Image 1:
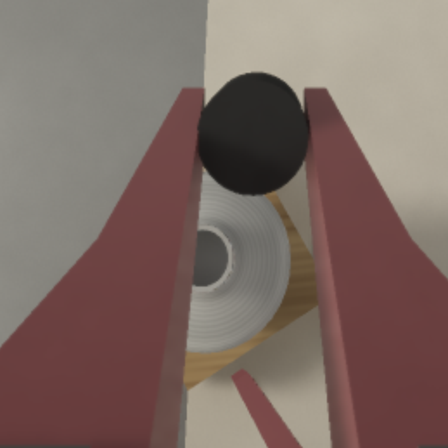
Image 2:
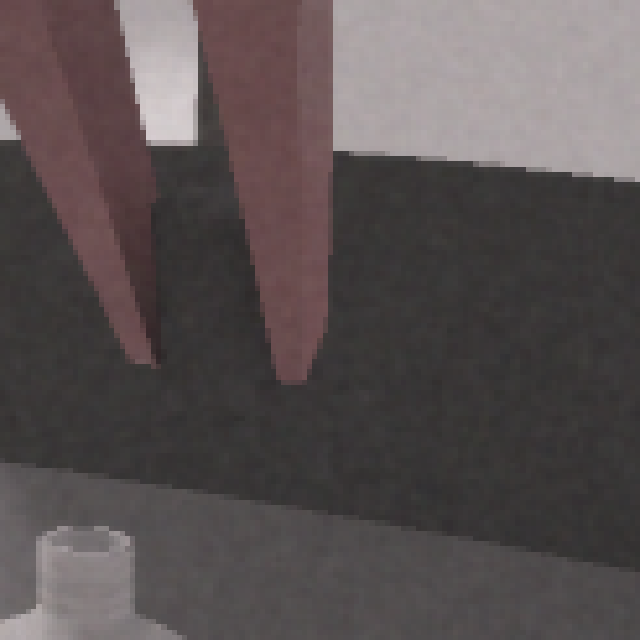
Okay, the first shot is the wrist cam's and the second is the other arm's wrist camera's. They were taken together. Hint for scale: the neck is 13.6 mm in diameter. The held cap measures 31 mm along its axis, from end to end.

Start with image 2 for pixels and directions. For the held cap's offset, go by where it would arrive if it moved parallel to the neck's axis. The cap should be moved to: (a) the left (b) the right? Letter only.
a

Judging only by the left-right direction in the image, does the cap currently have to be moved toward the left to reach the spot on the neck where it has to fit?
Yes

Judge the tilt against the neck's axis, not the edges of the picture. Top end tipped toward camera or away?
toward

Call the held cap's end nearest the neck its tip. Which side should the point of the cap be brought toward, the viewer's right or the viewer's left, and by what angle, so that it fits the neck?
The viewer's left, 6°

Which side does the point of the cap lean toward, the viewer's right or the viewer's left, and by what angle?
The viewer's right, 6°

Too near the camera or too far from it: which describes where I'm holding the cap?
Too far from it.

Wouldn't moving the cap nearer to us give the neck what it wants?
Yes

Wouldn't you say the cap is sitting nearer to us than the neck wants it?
No
